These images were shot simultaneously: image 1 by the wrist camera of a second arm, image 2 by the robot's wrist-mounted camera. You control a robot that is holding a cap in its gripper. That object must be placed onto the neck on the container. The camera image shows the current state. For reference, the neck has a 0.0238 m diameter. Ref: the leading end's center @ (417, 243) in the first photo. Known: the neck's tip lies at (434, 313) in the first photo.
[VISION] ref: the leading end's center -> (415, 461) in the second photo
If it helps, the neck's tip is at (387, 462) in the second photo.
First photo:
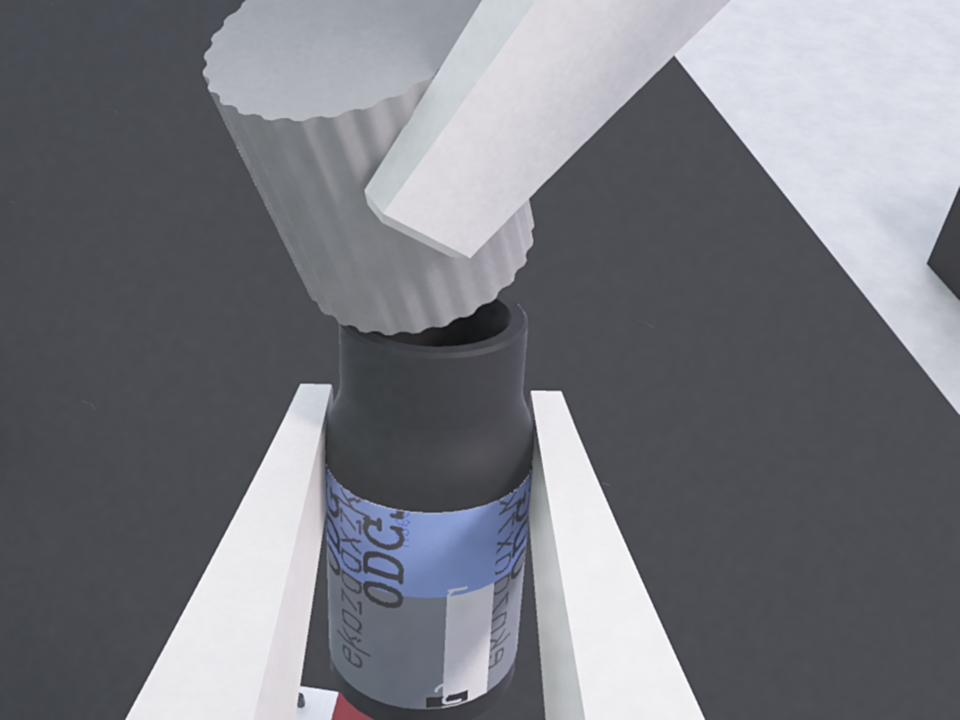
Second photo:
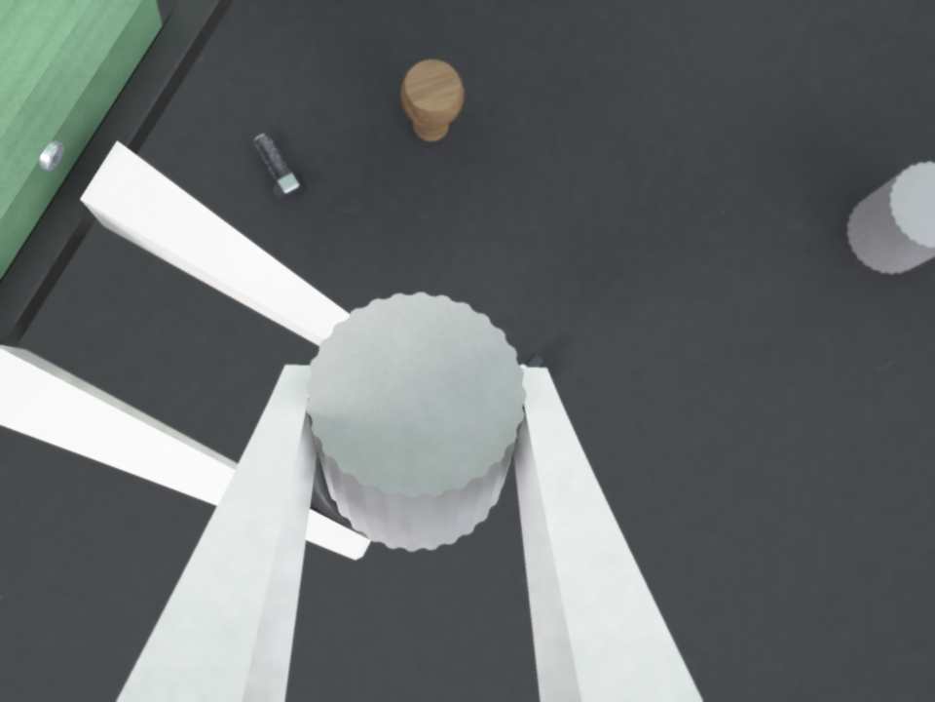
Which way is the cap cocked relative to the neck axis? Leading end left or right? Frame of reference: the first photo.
right

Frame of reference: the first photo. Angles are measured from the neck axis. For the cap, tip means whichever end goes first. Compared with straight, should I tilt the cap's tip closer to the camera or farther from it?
Closer to the camera.

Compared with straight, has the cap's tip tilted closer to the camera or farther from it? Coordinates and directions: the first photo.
Farther from the camera.

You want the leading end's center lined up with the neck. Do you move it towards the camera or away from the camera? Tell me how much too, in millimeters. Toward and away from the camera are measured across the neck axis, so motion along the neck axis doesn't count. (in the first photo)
2.0 mm towards

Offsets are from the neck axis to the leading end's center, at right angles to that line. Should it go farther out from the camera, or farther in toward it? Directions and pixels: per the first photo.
Farther in toward the camera, 2.0 mm.
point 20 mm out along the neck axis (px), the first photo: (439, 156)
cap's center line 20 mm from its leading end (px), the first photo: (371, 112)
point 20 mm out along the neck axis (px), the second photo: (416, 477)
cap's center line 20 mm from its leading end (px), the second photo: (416, 417)
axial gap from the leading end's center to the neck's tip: 8.4 mm
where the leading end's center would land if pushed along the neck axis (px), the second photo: (403, 455)
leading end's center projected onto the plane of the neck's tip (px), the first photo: (415, 306)
